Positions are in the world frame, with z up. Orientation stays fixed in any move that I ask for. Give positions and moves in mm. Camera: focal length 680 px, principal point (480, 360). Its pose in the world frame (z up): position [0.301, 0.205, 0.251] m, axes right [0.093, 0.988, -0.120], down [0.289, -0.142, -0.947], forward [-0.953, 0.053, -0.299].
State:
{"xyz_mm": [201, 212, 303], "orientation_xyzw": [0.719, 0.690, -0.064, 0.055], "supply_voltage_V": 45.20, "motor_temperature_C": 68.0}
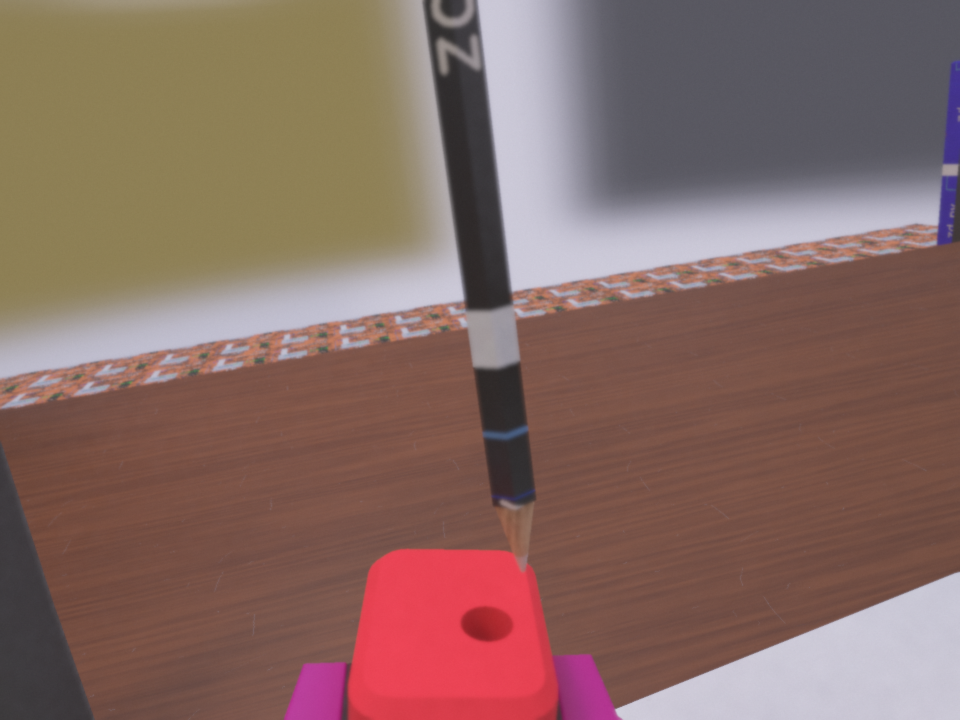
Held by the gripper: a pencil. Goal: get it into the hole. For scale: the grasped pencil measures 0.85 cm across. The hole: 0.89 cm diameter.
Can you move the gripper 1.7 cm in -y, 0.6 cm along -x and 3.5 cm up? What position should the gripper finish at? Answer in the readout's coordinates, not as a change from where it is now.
[195, 195, 338]
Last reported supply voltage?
45.20 V
